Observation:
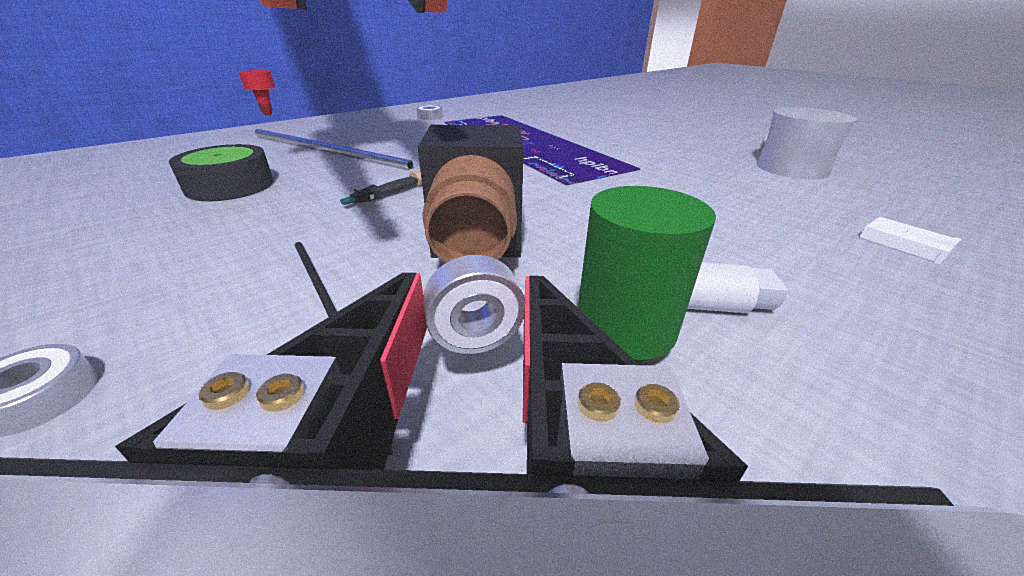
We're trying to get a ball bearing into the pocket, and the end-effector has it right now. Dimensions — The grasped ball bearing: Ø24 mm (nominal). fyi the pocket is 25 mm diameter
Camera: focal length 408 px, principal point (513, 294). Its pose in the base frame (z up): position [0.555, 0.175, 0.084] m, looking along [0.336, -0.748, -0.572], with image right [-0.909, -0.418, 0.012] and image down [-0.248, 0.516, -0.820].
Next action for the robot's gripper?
Tilt the ball bearing's rear end 14° left, pivoting on its leading end. Move the ball bearing 2.8 mm left and 1.0 mm to the near side. Then slide it straight in.
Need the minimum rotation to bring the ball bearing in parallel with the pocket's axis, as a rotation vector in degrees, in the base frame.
[0, 0, -14]
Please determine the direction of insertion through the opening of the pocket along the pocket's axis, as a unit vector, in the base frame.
[0.45, -0.90, 0.00]
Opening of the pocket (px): (468, 233)
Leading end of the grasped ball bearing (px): (471, 296)
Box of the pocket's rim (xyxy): [428, 196, 507, 266]
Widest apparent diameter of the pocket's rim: 79 px
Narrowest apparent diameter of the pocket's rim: 71 px
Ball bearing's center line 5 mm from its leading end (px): (475, 308)
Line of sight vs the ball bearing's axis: 36°
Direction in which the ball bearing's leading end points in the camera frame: [-0.27, -0.56, 0.79]
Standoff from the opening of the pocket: 32.8 mm
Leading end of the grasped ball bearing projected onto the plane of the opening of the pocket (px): (476, 237)
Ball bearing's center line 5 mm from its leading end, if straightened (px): (470, 308)
